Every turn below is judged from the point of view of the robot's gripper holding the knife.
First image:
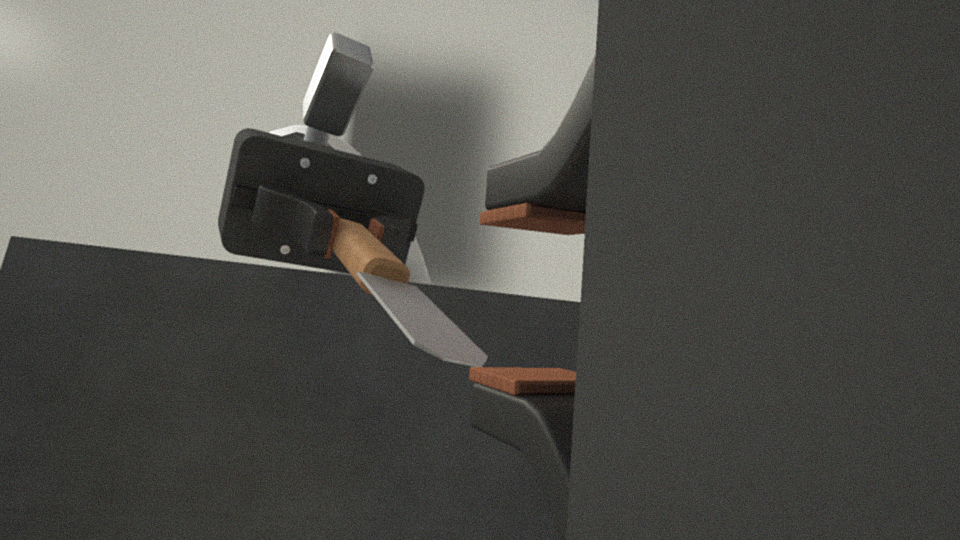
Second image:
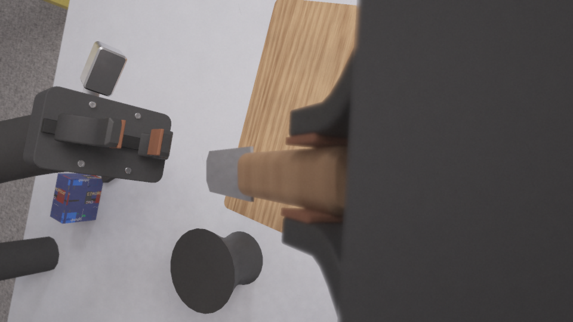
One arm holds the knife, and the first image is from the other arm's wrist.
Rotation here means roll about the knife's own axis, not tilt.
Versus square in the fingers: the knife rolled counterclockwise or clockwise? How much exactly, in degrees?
Counterclockwise, 5°

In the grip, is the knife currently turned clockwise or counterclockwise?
Counterclockwise
